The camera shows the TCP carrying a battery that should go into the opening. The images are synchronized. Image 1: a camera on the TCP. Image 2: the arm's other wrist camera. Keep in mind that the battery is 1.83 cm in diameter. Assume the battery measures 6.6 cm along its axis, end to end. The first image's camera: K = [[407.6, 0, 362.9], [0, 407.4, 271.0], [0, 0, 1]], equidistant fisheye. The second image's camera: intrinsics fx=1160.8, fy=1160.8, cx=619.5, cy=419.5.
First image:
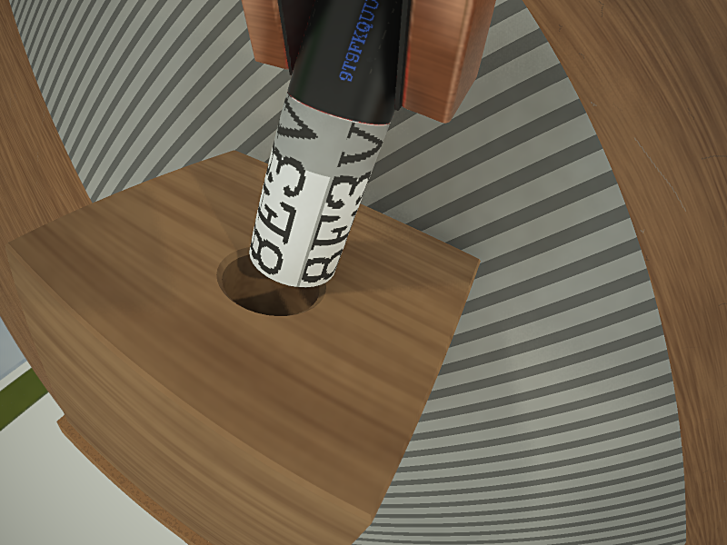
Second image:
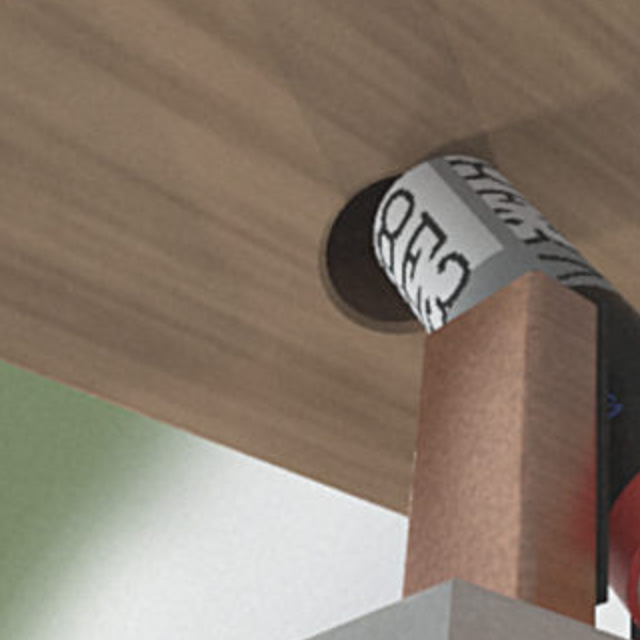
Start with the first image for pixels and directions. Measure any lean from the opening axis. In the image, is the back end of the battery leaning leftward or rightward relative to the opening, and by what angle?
Rightward, 3°
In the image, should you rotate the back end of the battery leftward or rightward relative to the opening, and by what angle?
Leftward, 3°
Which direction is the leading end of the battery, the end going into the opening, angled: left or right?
left
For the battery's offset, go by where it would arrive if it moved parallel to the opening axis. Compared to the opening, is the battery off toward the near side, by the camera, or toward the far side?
Toward the far side, 4.8 mm.
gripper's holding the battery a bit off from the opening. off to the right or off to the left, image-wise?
to the right
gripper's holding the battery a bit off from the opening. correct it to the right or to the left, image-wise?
to the left
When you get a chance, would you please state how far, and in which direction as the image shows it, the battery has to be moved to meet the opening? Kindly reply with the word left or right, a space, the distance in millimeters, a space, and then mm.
left 3.4 mm
